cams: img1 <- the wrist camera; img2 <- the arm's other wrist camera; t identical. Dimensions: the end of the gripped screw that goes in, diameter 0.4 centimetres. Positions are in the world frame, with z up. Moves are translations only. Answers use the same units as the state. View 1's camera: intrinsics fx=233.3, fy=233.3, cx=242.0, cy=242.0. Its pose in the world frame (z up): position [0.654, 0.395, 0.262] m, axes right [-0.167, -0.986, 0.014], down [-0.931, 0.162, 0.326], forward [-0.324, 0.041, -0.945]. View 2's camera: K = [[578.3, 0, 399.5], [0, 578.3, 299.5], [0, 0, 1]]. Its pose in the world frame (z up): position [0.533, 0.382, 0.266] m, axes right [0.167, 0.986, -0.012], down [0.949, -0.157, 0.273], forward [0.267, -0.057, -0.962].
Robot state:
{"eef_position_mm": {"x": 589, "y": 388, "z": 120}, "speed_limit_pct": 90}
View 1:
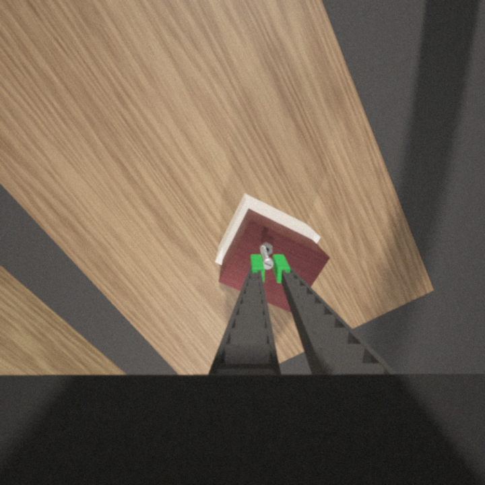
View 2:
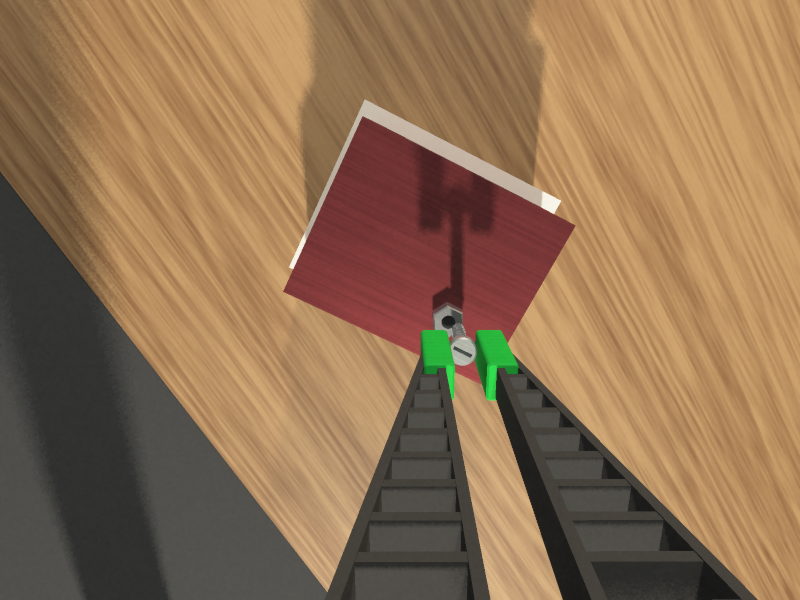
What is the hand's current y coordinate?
388 mm
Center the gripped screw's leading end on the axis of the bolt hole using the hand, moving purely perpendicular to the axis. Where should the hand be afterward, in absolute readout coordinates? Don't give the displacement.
{"x": 587, "y": 385, "z": 120}
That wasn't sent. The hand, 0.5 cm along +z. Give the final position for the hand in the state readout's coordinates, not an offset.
{"x": 589, "y": 388, "z": 125}
